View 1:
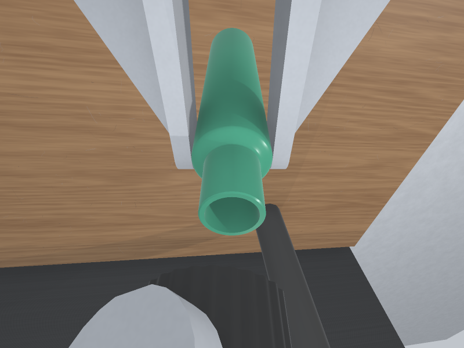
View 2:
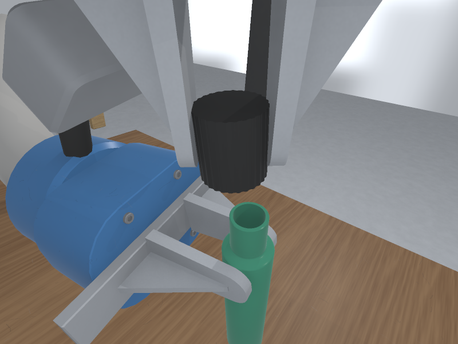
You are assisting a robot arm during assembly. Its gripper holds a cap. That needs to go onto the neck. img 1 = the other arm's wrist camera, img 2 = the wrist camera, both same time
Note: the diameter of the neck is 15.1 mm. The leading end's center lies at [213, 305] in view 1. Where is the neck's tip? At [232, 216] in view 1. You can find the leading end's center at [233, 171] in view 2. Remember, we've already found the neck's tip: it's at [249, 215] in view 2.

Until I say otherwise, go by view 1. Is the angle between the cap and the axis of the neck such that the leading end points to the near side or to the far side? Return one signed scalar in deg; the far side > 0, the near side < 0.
3
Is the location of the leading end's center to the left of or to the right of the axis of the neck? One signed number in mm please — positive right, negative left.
-2.9
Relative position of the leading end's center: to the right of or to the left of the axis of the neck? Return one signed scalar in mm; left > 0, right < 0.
2.9
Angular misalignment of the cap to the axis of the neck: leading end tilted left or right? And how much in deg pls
0°
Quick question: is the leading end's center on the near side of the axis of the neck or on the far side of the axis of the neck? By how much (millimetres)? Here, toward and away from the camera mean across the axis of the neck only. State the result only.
4.8 mm to the near side
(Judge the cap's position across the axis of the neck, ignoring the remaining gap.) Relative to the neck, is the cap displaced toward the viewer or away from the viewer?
Toward the viewer
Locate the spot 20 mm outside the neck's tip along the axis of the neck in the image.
[232, 309]
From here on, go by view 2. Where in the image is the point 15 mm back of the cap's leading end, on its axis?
[231, 130]
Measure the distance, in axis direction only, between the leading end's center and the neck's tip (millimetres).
21.3
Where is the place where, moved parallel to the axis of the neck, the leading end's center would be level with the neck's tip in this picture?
[234, 215]
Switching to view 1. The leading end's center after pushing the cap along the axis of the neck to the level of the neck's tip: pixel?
[218, 201]
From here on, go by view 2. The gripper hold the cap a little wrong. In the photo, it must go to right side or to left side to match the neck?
Right side
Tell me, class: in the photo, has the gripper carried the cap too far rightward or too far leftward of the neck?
It has carried it too far leftward.
